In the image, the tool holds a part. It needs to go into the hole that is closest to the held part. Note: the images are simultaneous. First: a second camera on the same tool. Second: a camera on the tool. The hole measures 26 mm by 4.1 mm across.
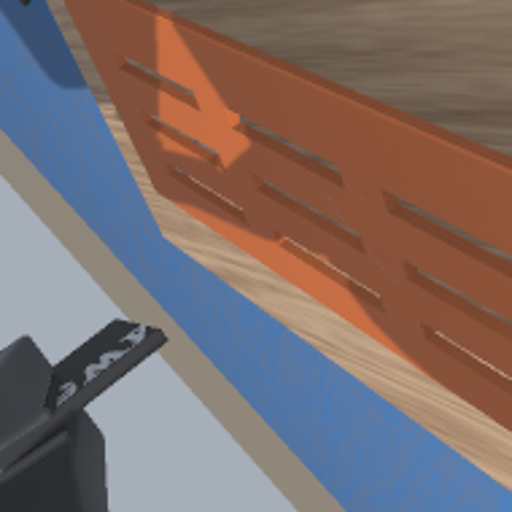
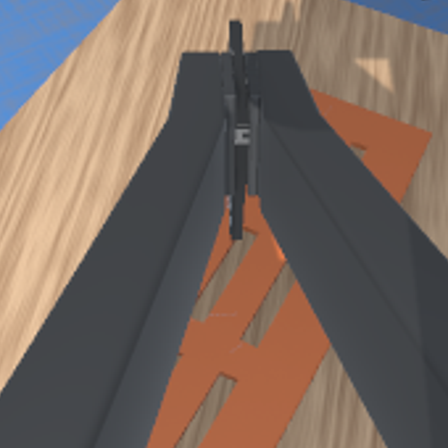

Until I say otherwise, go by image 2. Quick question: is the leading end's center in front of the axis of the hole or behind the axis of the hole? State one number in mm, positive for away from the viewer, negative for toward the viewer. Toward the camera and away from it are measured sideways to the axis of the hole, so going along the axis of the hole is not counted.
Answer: 0.2
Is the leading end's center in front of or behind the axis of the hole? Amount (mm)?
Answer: 0.2 mm behind
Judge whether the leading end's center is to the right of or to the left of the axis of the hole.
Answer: right
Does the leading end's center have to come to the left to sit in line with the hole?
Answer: yes
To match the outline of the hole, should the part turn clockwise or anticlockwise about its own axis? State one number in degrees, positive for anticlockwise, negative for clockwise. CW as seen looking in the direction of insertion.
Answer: -30
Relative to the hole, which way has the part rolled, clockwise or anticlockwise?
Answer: anticlockwise
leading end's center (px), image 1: (140, 328)
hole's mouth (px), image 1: (304, 210)
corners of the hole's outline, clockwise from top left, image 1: (248, 170), (359, 234), (366, 255), (256, 189)
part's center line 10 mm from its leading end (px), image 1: (85, 371)
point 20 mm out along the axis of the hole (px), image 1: (199, 292)
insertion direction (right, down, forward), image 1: [0.78, -0.60, 0.17]
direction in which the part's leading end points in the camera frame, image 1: [0.78, -0.60, 0.17]
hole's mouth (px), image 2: (224, 272)
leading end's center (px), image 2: (233, 188)
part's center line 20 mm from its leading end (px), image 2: (236, 118)
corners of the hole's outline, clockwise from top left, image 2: (243, 225), (259, 232), (203, 323), (185, 315)
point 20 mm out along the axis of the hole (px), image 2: (226, 219)
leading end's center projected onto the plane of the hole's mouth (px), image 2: (228, 272)
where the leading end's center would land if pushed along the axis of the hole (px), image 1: (300, 204)
